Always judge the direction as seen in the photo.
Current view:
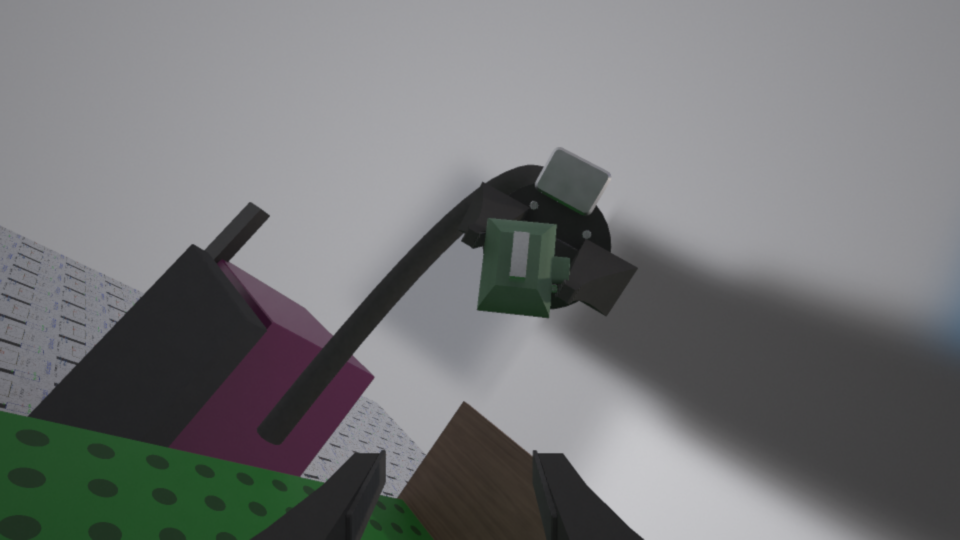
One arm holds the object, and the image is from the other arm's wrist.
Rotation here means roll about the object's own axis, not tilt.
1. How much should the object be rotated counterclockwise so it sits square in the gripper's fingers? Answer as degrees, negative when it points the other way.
-25
